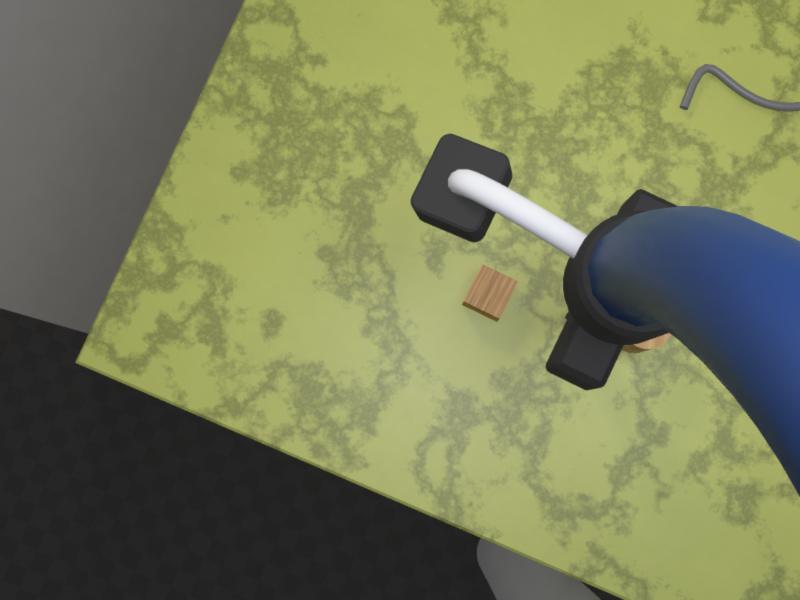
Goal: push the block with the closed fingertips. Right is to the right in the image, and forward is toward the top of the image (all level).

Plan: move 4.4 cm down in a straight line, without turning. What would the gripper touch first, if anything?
The table
